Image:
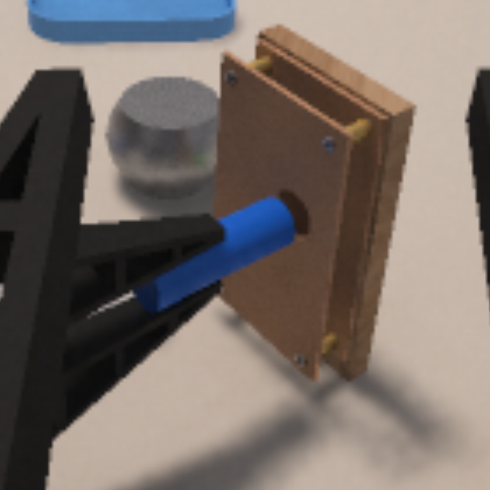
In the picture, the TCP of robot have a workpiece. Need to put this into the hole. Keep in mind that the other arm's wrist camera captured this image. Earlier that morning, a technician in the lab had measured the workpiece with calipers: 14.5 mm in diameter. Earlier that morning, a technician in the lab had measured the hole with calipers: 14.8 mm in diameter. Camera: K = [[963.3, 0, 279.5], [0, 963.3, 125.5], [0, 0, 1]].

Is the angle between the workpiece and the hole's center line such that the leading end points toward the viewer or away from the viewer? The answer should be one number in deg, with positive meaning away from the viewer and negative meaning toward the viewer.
1
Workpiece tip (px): (277, 221)
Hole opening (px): (292, 214)
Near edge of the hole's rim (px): (305, 207)
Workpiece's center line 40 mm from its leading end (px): (160, 277)
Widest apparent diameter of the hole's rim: 53 px
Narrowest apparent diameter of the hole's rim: 29 px
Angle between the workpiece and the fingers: 0°
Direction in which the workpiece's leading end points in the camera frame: [0.75, -0.30, 0.59]
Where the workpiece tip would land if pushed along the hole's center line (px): (287, 216)
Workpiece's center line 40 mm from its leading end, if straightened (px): (160, 279)
